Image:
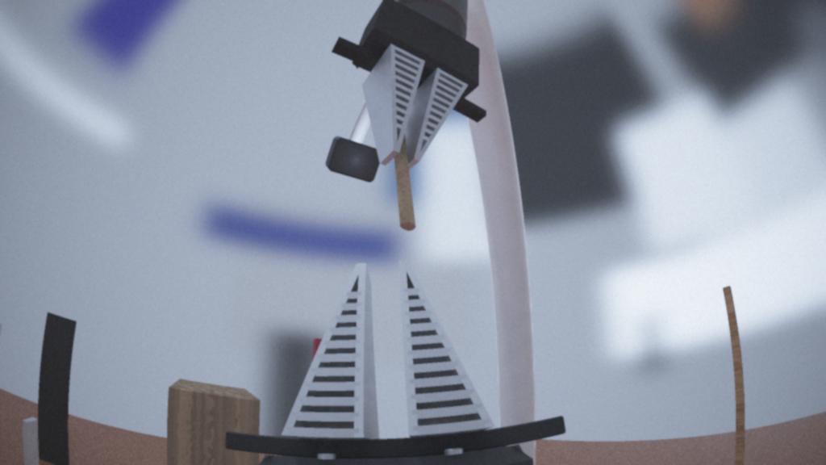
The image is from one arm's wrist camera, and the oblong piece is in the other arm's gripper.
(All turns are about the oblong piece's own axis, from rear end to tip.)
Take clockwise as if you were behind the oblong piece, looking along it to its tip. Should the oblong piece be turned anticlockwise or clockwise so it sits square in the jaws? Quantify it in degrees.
Clockwise, 17 deg
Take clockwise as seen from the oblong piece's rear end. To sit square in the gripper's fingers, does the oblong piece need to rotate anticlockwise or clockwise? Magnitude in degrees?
Clockwise, 17 deg
